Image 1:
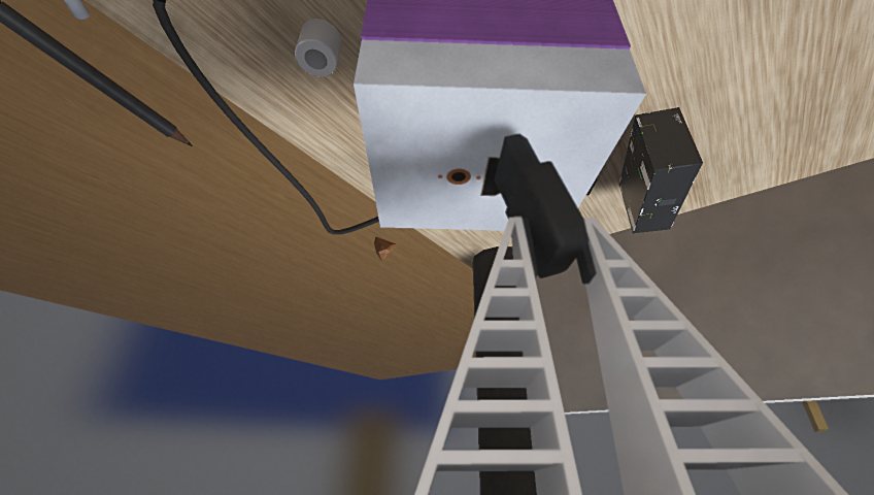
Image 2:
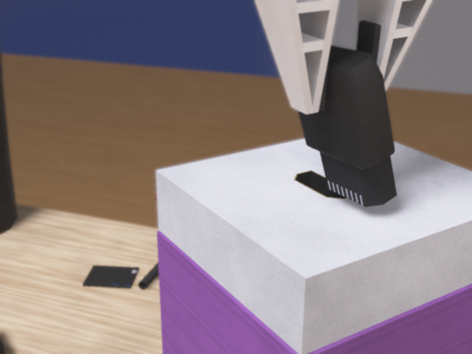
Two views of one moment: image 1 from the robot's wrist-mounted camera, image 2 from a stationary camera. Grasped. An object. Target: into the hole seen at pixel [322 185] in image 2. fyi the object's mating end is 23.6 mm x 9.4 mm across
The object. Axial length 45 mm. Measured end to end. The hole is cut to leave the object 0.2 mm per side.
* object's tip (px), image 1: x=510, y=156
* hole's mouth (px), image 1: x=496, y=178
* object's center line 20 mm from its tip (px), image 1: x=531, y=199
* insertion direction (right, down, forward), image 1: [0.02, -0.87, 0.49]
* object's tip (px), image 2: x=357, y=190
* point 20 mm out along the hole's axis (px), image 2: x=325, y=127
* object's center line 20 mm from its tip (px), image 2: x=346, y=134
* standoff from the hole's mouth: 5.1 mm
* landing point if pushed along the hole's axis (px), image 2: x=356, y=206
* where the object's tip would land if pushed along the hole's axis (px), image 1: x=509, y=146
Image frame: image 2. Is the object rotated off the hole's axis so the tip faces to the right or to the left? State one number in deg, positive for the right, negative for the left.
14
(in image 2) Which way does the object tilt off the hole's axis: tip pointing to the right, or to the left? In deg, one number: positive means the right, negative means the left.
14
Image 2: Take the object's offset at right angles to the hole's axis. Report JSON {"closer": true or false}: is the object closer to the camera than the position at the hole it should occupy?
{"closer": true}
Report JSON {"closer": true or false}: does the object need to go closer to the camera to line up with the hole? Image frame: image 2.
{"closer": false}
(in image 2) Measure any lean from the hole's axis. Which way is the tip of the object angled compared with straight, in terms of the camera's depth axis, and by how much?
Away from the camera, 11°
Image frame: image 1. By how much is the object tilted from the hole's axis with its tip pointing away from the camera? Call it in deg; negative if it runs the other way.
-6
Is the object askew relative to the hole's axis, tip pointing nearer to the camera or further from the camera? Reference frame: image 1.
nearer
